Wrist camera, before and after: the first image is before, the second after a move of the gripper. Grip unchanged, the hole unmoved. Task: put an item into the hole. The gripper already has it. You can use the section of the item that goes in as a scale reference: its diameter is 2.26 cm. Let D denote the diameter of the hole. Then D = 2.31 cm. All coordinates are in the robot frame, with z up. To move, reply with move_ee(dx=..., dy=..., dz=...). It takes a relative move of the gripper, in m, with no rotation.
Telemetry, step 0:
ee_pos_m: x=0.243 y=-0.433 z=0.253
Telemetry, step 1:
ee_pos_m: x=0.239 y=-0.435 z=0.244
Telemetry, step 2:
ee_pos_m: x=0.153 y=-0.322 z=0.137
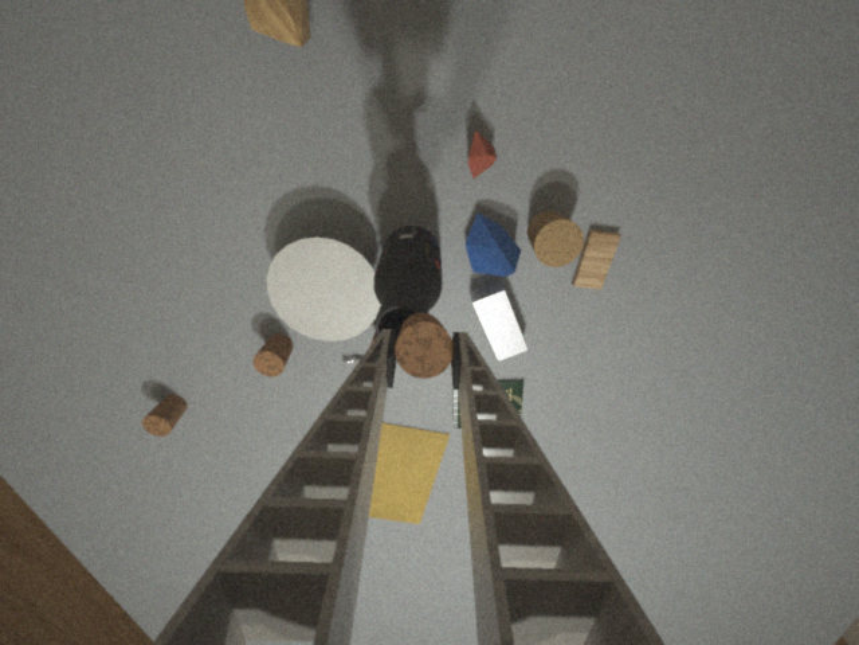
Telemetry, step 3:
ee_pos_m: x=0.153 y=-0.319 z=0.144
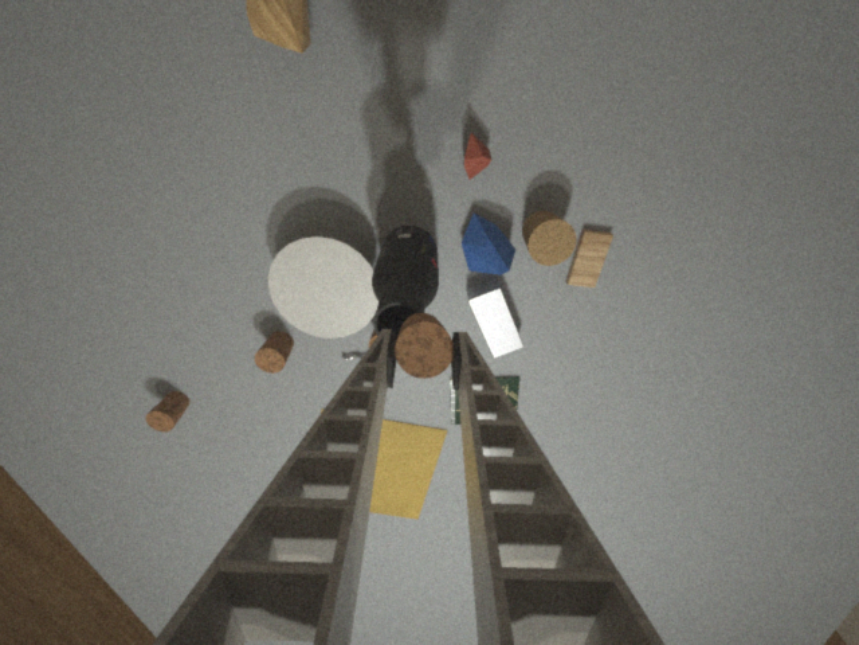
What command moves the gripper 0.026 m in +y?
move_ee(dx=0.000, dy=0.026, dz=0.000)

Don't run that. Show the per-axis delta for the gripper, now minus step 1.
x=-0.086 y=0.116 z=-0.100
